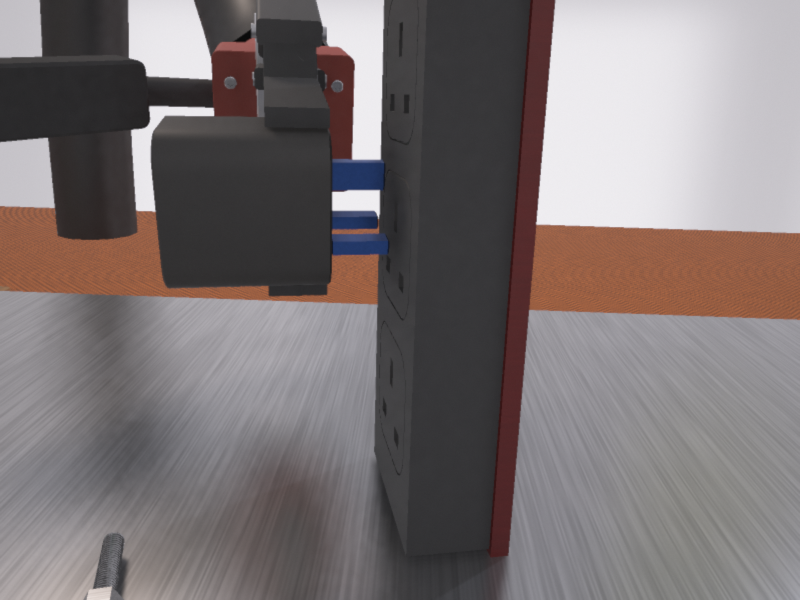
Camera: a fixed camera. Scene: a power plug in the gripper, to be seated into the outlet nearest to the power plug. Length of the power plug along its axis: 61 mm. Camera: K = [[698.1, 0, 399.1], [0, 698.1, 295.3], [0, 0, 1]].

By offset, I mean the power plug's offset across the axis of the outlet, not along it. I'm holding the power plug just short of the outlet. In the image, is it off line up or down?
up
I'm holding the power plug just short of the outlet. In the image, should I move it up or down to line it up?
down
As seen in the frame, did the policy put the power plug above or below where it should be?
Above
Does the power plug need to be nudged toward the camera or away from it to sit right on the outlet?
Away from it
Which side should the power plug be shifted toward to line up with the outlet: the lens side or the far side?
the far side
